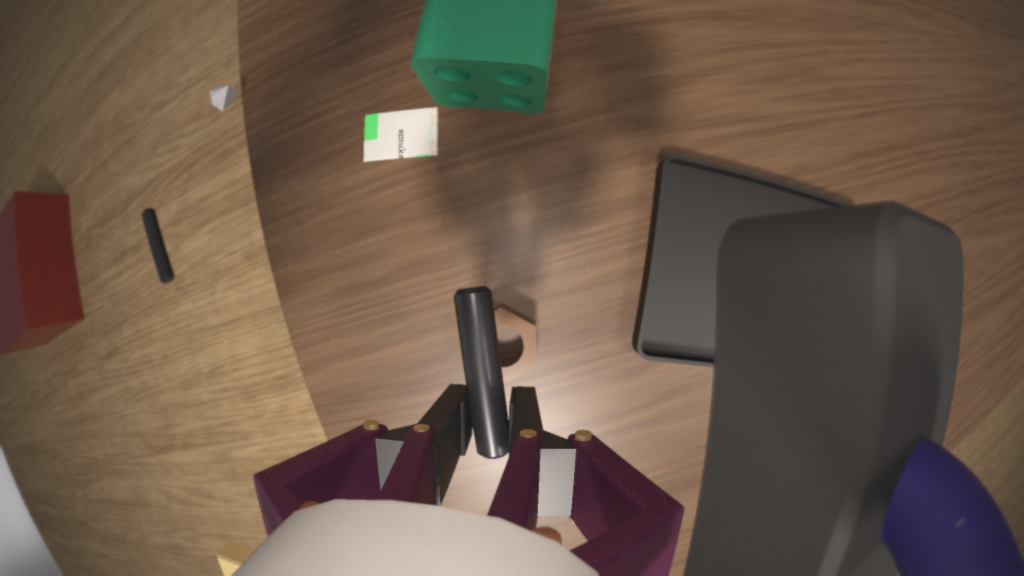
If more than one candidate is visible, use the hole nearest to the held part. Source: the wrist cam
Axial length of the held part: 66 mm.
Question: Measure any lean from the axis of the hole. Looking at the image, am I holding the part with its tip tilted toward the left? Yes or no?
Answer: Yes
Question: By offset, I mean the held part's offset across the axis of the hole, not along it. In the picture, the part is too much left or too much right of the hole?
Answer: Too much left
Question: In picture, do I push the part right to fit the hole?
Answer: Yes
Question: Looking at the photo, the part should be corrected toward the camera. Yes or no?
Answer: No
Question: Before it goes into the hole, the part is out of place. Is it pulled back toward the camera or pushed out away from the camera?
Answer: Pulled back
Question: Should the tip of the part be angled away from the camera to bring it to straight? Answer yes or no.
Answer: no
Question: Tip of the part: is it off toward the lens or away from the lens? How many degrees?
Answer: Away from the lens, 3.6°
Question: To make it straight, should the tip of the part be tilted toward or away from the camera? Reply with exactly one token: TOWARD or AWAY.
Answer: TOWARD
